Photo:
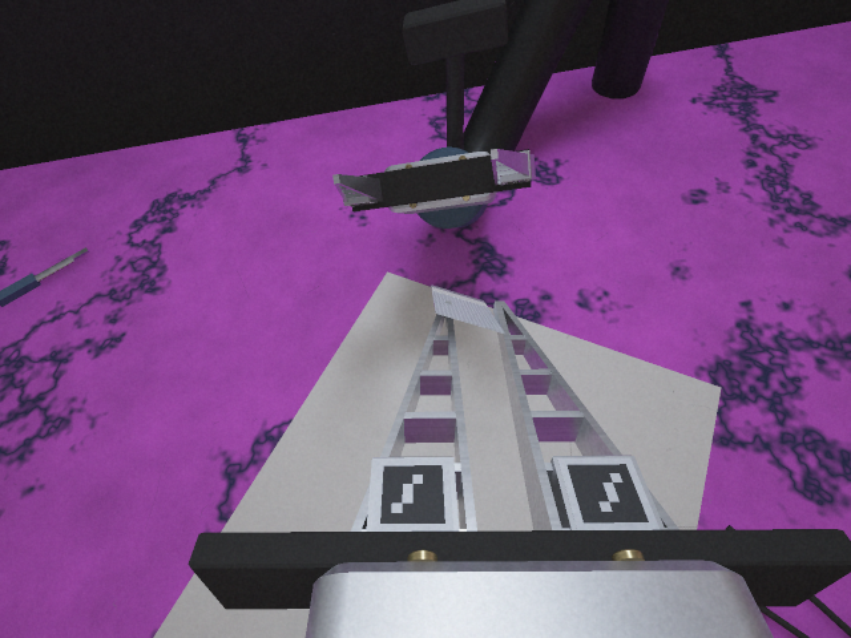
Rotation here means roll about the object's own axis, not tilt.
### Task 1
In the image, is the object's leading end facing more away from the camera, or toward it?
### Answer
Away
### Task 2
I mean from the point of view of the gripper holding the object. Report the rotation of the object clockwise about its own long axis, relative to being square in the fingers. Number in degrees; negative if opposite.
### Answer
18
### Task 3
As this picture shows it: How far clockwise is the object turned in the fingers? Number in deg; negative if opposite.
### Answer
18
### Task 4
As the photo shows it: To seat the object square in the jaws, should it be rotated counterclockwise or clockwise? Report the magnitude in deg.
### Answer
Counterclockwise, 18°
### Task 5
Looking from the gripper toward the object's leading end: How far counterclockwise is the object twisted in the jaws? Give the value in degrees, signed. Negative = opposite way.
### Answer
-18
